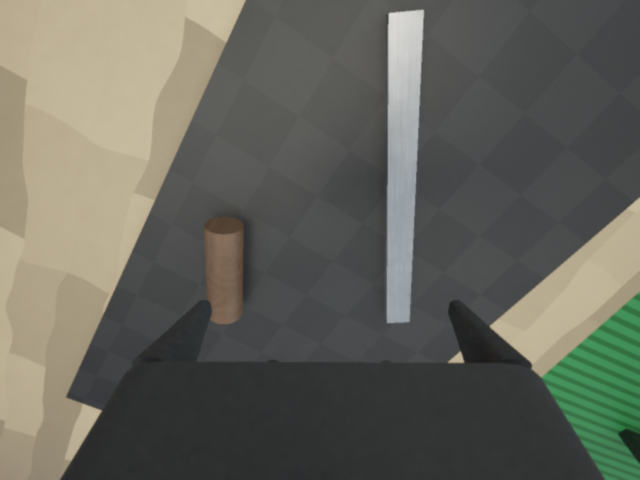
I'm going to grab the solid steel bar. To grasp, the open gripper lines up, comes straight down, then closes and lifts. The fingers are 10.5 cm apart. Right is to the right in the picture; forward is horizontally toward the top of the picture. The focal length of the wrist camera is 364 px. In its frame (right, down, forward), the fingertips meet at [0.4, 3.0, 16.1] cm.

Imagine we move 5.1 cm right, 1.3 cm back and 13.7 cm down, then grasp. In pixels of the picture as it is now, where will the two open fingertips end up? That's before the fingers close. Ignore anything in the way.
[326, 208] and [460, 207]

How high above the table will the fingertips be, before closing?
0.5 cm

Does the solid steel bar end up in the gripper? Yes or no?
Yes

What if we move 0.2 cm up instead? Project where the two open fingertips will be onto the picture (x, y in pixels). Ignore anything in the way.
[209, 310] and [450, 310]

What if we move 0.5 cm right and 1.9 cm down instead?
[232, 282] and [448, 282]

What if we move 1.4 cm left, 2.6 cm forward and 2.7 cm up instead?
[139, 298] and [444, 298]

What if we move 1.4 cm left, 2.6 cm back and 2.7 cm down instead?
[207, 311] and [400, 311]
